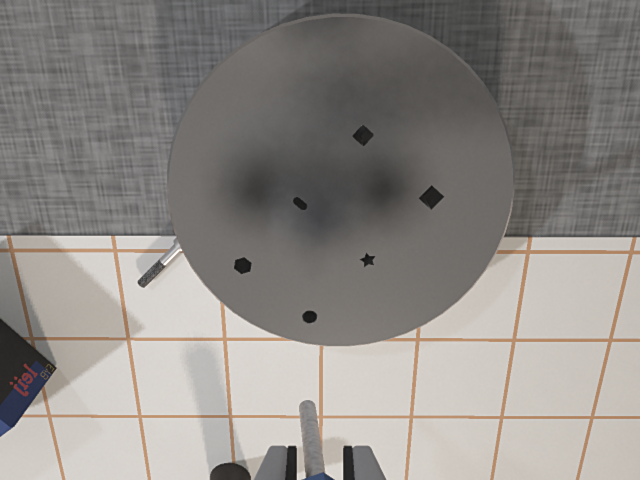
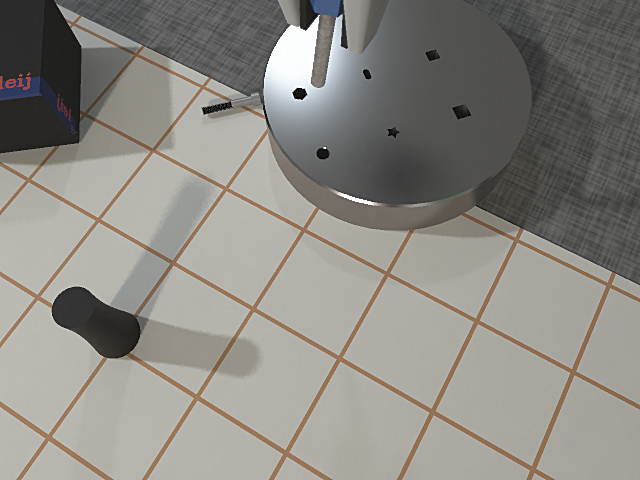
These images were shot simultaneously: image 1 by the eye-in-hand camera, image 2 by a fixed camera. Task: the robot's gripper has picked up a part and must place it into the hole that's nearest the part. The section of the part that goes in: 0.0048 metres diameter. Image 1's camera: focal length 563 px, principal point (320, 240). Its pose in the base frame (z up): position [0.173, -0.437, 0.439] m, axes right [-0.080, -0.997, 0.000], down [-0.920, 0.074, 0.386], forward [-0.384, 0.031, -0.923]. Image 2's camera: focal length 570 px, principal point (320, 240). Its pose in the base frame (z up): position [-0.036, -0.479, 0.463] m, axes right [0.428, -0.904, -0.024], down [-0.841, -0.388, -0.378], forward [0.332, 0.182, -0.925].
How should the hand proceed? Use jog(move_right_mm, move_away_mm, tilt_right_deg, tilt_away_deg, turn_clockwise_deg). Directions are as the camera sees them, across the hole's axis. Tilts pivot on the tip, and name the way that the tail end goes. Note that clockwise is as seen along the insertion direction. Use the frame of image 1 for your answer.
jog(-0.1, -1.5, -5, 5, 0)
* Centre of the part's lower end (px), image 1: (307, 407)
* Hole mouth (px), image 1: (309, 317)
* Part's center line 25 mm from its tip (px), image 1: (314, 468)
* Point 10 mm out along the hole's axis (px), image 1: (309, 332)
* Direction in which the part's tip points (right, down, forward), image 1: [-0.09, -0.30, 0.95]
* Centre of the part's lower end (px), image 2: (317, 81)
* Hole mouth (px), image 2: (322, 153)
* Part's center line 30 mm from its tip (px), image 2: (328, 11)
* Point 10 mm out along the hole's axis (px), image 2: (322, 140)
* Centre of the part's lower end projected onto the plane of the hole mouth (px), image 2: (321, 156)
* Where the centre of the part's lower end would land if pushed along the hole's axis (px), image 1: (310, 320)
